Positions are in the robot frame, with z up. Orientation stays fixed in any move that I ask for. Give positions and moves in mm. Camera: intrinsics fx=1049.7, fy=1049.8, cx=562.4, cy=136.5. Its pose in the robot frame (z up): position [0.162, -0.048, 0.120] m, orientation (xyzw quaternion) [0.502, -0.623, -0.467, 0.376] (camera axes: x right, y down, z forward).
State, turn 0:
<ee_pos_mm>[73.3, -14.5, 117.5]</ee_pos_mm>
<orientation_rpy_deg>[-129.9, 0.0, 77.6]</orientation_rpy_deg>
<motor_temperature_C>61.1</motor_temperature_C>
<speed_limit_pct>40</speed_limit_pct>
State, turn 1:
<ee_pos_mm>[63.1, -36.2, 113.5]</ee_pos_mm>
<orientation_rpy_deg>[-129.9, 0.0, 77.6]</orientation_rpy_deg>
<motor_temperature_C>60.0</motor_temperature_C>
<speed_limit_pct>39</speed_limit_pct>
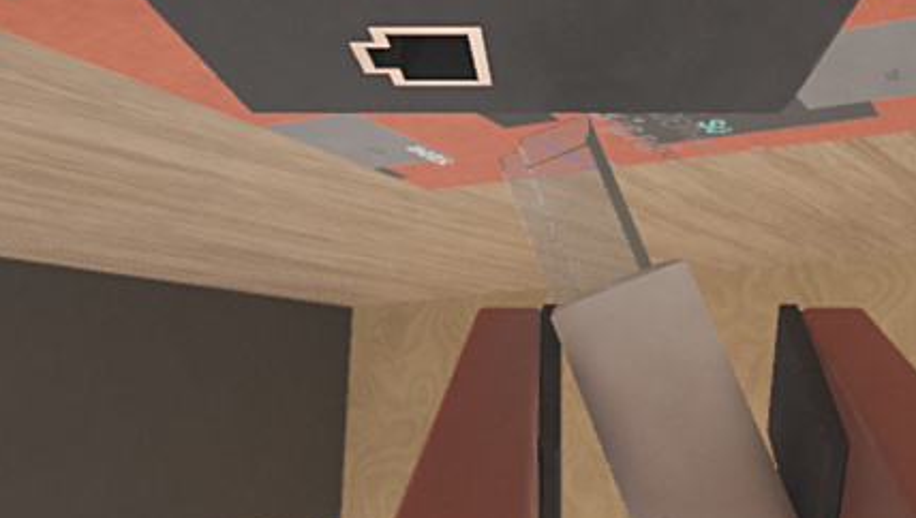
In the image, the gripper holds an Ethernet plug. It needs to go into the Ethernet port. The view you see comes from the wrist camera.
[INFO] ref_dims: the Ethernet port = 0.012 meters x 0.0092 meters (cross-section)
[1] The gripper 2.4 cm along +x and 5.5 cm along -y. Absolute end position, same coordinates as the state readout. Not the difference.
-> [87.1, -91.2, 113.5]

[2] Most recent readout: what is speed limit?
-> 39%
